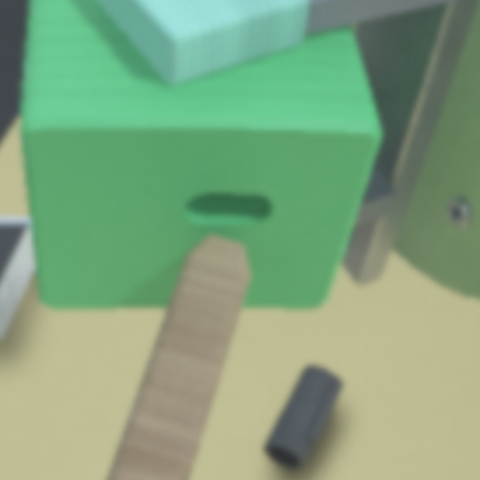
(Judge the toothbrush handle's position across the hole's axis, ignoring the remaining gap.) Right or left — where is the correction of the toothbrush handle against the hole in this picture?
Right
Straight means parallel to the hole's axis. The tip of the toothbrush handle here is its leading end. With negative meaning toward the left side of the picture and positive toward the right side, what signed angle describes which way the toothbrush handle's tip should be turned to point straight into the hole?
-18°
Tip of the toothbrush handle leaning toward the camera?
No
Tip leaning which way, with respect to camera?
Away from the camera.
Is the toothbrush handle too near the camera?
No
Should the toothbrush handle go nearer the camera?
Yes
